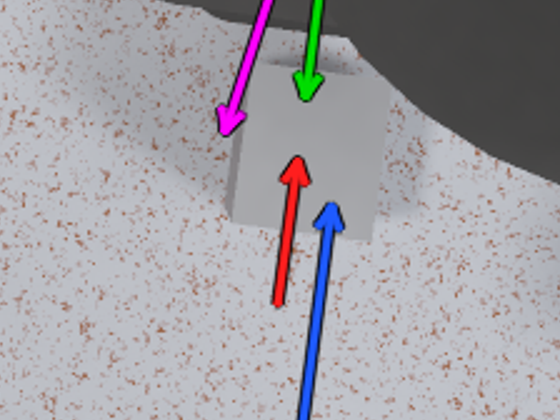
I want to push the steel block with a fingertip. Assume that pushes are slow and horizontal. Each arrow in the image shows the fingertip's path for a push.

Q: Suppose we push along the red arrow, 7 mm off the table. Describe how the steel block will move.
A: It slides along with almost no turn.
